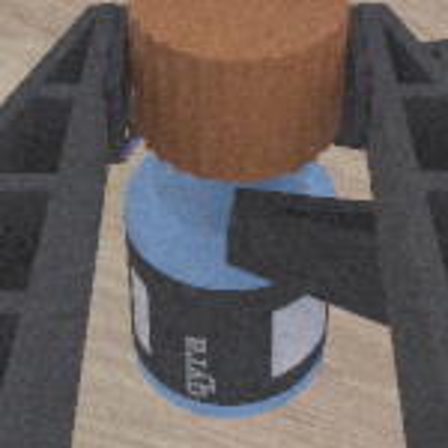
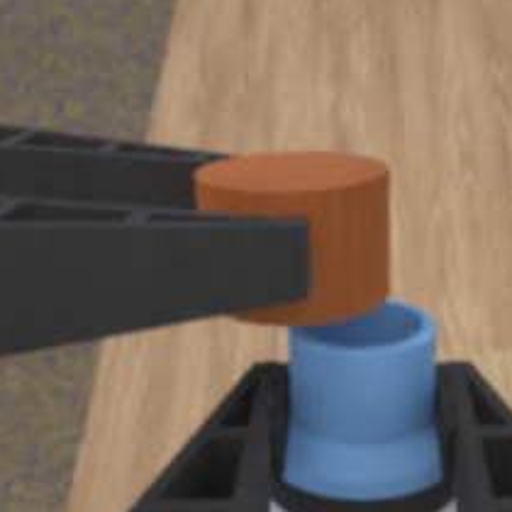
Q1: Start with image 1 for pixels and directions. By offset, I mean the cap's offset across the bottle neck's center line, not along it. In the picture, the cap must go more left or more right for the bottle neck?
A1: More left
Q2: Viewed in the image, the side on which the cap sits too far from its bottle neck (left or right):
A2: Right
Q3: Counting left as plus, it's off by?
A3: -1.1 mm
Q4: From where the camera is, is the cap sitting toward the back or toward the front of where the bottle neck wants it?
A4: front
